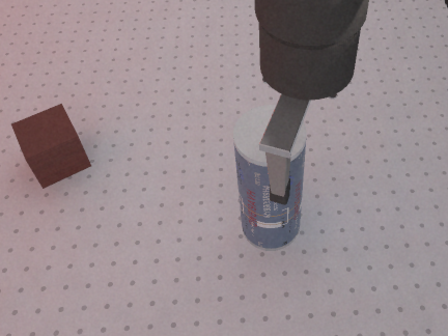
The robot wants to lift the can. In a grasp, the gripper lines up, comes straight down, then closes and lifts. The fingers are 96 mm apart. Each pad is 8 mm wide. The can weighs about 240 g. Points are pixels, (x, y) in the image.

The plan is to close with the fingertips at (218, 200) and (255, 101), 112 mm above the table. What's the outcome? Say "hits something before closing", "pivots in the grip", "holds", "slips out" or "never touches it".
slips out
